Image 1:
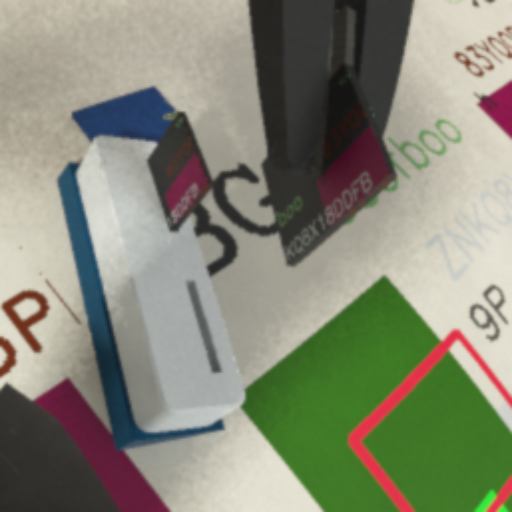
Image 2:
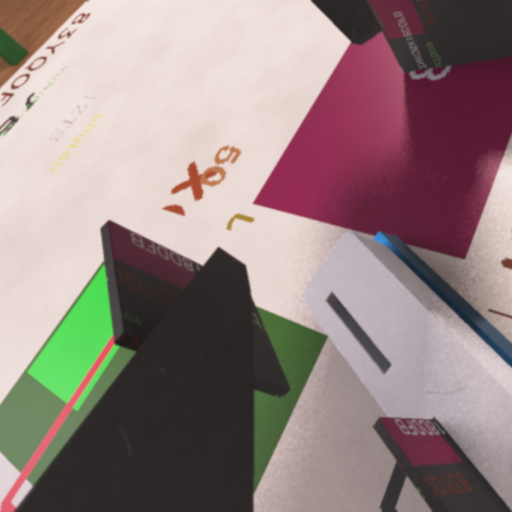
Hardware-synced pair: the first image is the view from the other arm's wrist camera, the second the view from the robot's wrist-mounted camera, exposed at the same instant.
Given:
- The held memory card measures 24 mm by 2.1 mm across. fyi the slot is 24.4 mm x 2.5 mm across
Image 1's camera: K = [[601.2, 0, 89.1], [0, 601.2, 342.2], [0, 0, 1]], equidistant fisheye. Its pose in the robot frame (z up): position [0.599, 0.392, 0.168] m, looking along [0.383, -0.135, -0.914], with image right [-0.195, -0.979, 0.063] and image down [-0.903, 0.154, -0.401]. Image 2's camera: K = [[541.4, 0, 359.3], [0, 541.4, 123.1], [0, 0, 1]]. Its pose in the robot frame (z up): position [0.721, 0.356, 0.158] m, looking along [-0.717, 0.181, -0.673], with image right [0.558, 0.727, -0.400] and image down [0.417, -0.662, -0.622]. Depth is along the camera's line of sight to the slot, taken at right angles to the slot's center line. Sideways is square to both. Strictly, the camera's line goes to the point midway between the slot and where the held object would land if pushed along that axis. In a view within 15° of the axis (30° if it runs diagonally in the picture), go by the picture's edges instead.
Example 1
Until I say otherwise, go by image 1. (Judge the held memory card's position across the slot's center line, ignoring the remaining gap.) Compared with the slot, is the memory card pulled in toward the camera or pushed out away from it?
Pushed out
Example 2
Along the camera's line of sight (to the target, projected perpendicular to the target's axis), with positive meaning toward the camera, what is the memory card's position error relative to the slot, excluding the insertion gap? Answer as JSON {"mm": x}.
{"mm": -5.2}
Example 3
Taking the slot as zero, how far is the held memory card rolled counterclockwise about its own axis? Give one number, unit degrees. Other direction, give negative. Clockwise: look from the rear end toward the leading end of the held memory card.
-5
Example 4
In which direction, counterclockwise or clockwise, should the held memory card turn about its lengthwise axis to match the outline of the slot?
Counterclockwise
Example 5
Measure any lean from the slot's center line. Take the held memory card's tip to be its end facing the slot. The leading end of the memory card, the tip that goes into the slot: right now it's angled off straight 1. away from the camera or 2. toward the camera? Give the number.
1
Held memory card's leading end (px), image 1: (277, 213)
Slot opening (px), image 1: (203, 324)
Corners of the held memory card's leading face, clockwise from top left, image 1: (260, 164), (268, 165), (294, 267), (285, 266)
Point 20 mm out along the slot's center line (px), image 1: (249, 281)
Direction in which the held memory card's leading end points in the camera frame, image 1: [-0.25, 0.34, 0.91]
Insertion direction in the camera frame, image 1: [-0.34, 0.43, 0.84]
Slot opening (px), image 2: (356, 330)
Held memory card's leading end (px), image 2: (264, 338)
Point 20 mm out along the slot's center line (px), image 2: (298, 316)
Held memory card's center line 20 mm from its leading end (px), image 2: (176, 301)
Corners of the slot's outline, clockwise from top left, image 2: (331, 292), (391, 364), (384, 373), (326, 300)
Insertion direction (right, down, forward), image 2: [0.59, 0.41, 0.70]
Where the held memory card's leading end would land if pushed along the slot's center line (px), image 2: (373, 357)
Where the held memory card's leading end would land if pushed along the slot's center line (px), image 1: (197, 295)
